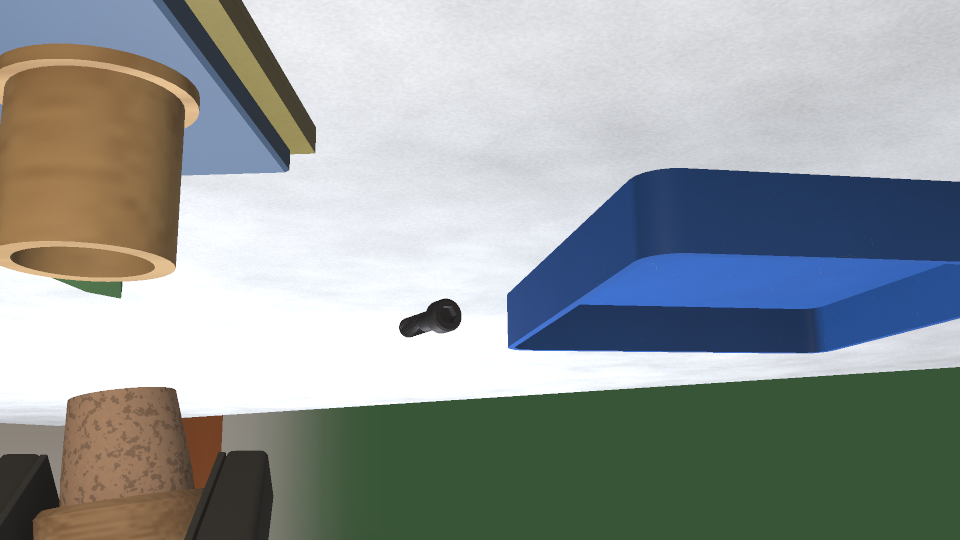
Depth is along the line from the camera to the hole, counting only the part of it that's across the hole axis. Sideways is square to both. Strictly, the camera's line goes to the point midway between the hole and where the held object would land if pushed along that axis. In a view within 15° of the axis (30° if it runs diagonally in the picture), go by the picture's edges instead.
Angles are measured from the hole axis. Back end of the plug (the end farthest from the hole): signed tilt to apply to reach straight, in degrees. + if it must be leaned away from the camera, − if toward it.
3.1°
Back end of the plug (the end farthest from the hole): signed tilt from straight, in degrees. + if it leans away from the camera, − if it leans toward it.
-3.1°
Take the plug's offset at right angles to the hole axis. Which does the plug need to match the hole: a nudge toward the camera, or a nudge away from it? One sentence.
It needs a nudge toward the camera.
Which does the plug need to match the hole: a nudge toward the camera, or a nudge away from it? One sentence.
It needs a nudge toward the camera.
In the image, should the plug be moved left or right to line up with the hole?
Left
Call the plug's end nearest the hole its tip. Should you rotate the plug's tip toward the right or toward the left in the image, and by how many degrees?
Toward the right, 6.9°
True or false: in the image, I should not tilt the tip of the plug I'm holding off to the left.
True
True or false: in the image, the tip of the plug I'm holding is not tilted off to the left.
False
